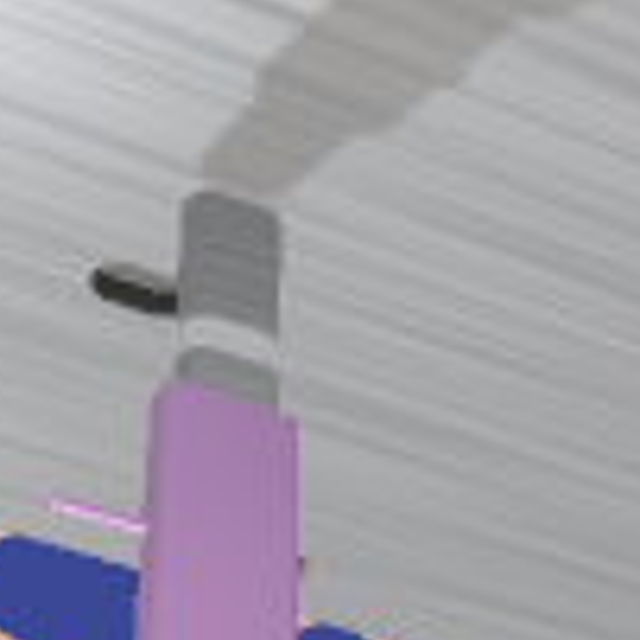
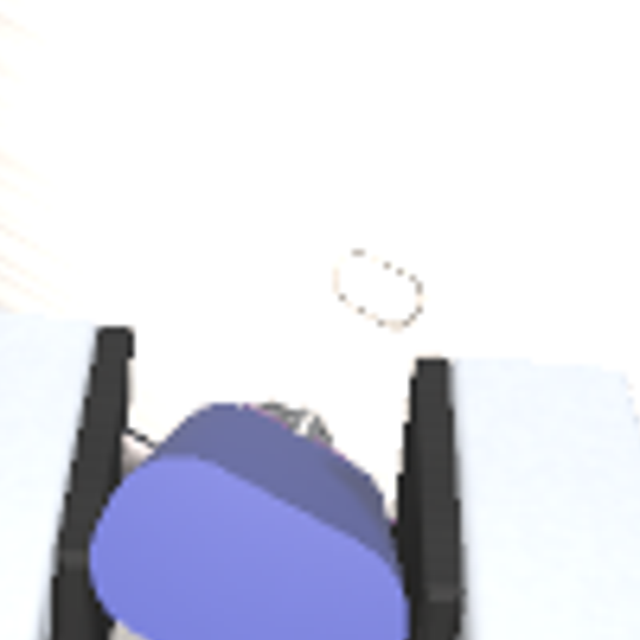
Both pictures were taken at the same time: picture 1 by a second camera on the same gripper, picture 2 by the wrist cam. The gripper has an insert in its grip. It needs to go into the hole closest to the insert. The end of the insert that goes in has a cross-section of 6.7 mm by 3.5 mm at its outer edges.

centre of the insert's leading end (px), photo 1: (232, 215)
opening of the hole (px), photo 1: (142, 290)
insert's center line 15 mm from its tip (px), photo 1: (225, 400)
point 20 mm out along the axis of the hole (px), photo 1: (125, 531)
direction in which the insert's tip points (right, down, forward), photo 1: [0.04, -0.82, 0.57]
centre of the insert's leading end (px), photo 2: (291, 434)
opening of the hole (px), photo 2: (377, 289)
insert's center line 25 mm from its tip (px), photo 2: (282, 465)
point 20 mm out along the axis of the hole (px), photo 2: (383, 291)
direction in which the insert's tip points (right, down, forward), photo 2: [0.04, 0.19, 0.98]
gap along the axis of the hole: 2.8 mm
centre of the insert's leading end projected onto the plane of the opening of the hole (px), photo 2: (292, 431)
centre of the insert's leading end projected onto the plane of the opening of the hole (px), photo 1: (233, 182)

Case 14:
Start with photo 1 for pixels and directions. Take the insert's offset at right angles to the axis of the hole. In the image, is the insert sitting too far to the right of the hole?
Yes

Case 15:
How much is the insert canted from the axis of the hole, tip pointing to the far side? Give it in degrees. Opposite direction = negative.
0

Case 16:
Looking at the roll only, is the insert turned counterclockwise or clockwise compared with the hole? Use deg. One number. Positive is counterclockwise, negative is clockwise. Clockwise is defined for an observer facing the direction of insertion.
1

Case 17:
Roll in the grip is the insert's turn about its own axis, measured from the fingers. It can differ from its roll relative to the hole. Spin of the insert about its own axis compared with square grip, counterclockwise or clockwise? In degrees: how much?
22 deg clockwise

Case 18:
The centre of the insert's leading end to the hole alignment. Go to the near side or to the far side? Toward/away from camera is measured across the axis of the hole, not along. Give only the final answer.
far side

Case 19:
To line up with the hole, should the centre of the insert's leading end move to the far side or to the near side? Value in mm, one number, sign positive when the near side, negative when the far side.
-11.4
